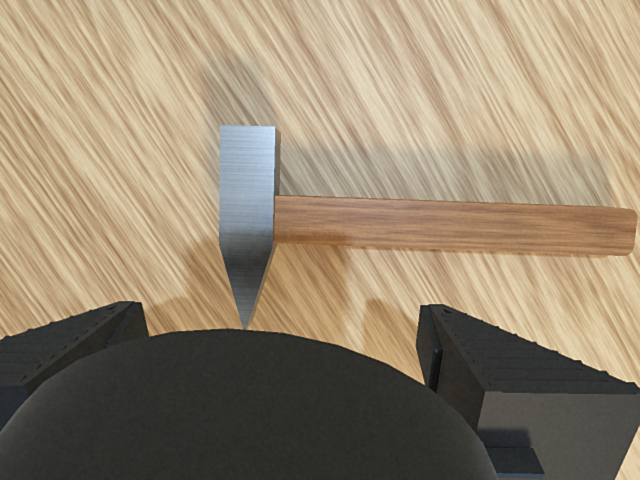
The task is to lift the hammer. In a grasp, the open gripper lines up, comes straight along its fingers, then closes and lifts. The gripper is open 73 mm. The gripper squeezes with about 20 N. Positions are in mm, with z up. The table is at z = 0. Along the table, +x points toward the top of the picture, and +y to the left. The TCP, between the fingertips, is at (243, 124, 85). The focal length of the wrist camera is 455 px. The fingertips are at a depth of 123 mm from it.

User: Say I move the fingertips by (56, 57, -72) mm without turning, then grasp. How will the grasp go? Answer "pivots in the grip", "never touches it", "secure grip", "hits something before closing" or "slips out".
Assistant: hits something before closing
